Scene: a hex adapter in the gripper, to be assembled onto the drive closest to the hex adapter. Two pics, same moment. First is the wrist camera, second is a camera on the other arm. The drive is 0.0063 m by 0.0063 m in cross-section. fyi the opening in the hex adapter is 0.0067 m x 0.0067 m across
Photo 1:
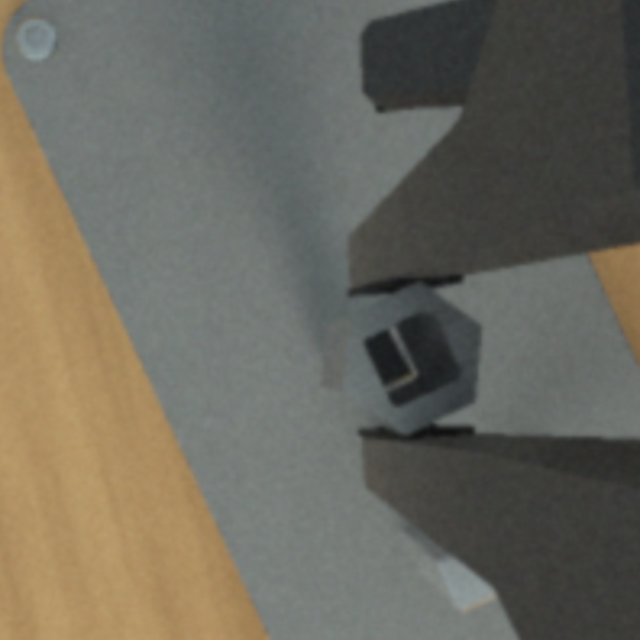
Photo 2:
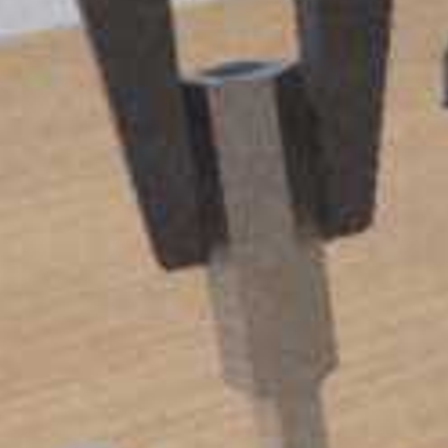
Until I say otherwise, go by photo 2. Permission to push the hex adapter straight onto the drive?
Yes. It's lined up and straight, so guide it straight on.
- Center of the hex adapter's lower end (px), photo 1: (376, 361)
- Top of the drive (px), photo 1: (376, 361)
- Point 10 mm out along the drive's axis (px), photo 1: (385, 361)
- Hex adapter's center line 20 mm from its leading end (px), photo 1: (395, 359)
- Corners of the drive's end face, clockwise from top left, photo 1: (342, 349), (389, 327), (410, 374), (364, 395)
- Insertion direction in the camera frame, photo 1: [-0.03, 0.00, 1.00]
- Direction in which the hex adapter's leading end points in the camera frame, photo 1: [-0.03, 0.00, 1.00]
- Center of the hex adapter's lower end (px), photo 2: (282, 377)
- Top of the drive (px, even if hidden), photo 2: (282, 378)
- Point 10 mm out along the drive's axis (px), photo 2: (270, 296)
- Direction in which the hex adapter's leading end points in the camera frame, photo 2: [0.11, 0.92, 0.38]
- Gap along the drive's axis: 0.2 mm
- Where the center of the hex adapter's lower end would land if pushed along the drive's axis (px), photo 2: (282, 378)
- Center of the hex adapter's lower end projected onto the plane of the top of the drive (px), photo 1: (376, 361)
